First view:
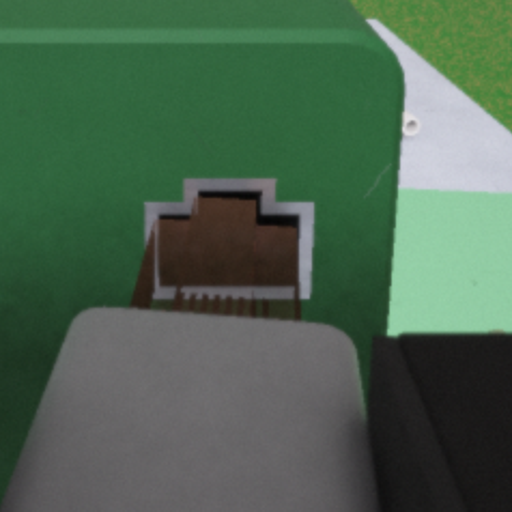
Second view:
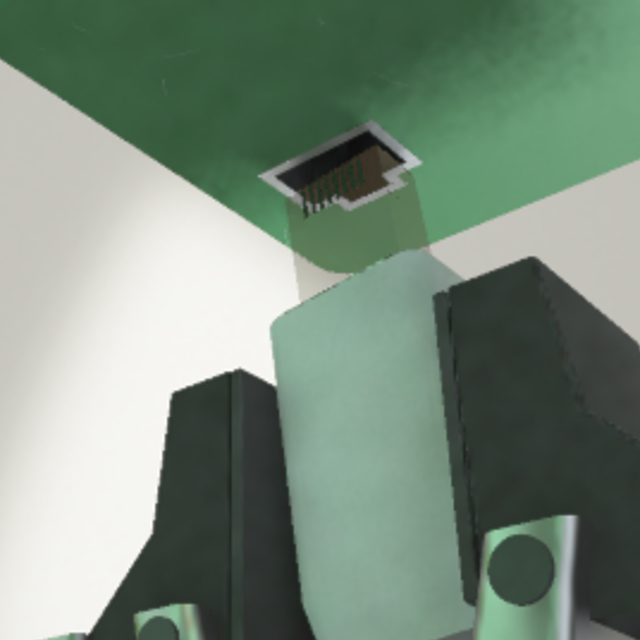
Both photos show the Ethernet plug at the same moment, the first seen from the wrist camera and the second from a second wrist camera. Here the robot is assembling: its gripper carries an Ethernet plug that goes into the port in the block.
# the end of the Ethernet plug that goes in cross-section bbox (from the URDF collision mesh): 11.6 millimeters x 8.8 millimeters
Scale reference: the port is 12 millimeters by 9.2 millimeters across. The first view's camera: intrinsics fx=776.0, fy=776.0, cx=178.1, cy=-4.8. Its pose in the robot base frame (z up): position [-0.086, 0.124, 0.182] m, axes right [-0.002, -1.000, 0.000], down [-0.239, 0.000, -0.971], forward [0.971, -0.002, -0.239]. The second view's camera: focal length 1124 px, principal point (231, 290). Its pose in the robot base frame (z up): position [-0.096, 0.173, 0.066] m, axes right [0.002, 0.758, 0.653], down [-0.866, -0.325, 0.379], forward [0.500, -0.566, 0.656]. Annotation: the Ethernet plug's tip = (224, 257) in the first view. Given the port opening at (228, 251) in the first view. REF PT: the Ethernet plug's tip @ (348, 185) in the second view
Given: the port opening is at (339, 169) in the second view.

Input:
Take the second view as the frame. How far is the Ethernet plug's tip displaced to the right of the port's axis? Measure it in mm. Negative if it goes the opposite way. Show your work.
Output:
Tip at (348, 185), port at (339, 169)
Gap along the axis ≈ 1.9 mm
Pushed straight in, it lands at (347, 170)
Its miss has a component of 7.5 px to the right
Scale that way ≈ 9.71 px/mm
Offset = 7.5 / 9.71 = 0.8 mm
Answer: 0.8
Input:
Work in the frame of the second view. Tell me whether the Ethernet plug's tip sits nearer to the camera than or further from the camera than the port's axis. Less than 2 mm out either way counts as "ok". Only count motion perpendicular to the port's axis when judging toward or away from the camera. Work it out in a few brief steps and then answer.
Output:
The second view: tip at (348, 185), port at (339, 169)
The first view: tip at (224, 257), port at (228, 251)
Let g be the gap along the axis, d the offset away from the second view's camera, and s the offset to the right in the second view
s ≈ 0.8 mm
In the second view it looks 1.7 mm out along the axis: 0.81 g + 0.59 d = 1.7
In the first view it looks 0.4 mm out along the axis: 0.53 g - 0.64 d - 0.55 s = 0.4
Solving: g = 1.9 mm, d = 0.3 mm
Answer: ok
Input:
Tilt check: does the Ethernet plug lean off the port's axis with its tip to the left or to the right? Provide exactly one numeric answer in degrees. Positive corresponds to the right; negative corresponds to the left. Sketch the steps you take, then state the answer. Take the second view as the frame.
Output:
Tip at (348, 185)
30 mm back along its center line: (397, 448)
If it were straight, that would be at (365, 461)
The difference has a component of 32.7 px to the right
At about 11.39 px/mm, that's 32.7 / 11.39 = 2.9 mm
Its back end leans asin(2.9 / 30) = 6° that way, so its tip points to the left
Answer: -6
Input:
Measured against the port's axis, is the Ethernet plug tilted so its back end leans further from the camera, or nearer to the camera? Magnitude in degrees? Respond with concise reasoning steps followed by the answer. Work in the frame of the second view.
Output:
If it were straight, the Ethernet plug would be seen about 55° from end-on
It's seen about 51° from end-on
Its back end leans 55 - 51 = 4° nearer to the camera, so its tip points further from the camera
Answer: Nearer, 4°
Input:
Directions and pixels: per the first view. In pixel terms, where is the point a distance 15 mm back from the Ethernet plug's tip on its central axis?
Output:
(209, 390)
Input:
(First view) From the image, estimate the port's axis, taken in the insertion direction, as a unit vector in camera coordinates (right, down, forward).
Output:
[0.00, -0.24, 0.97]
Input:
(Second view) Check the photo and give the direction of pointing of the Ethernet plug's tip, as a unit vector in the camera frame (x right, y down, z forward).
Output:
[-0.08, -0.82, 0.57]
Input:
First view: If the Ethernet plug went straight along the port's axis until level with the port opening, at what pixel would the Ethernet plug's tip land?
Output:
(222, 244)
